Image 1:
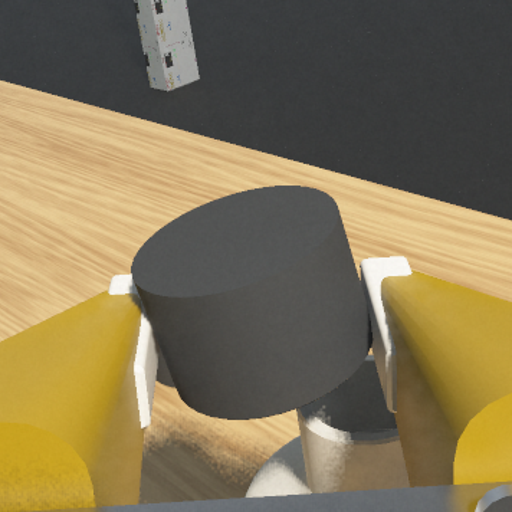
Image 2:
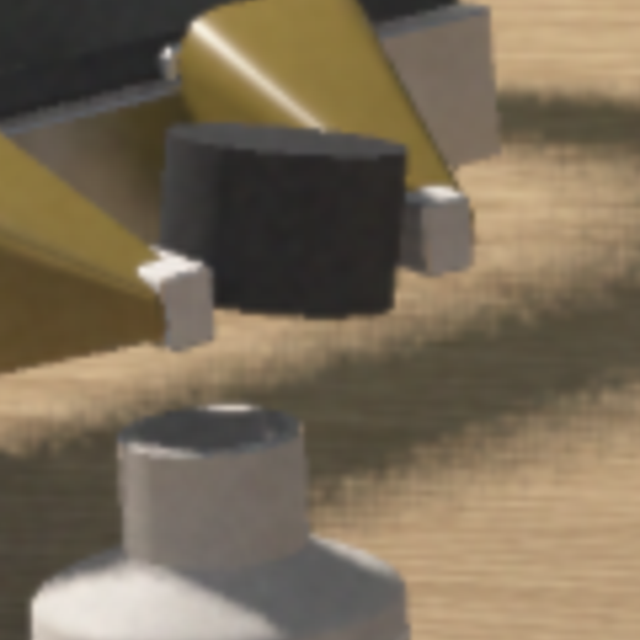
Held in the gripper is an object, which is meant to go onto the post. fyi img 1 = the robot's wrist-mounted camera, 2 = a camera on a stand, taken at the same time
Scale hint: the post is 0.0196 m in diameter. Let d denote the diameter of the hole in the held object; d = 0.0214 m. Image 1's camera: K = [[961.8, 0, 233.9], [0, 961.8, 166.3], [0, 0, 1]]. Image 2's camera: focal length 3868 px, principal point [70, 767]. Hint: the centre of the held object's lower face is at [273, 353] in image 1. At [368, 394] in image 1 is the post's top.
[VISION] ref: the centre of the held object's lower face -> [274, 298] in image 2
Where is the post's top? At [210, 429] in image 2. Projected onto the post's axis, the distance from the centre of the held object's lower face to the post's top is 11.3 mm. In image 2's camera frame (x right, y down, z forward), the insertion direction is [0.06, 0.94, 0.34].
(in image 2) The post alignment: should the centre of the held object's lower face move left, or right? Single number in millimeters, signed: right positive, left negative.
-7.4
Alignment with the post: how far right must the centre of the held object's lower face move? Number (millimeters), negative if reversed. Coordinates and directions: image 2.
-7.4
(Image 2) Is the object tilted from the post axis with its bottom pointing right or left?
left
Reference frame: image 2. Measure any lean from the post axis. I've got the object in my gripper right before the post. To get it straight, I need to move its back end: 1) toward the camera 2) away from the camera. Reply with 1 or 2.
1
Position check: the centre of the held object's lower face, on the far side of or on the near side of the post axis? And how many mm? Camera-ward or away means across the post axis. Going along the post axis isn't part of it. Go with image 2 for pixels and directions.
far side, 9.9 mm
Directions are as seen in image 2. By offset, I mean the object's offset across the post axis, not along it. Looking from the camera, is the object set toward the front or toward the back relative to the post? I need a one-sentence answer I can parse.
It is set toward the back.
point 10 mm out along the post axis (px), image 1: [361, 329]
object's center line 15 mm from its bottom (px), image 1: [238, 249]
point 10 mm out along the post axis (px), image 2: [205, 336]
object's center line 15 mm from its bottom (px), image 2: [286, 157]
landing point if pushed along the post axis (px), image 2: [278, 401]
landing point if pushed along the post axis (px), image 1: [285, 428]
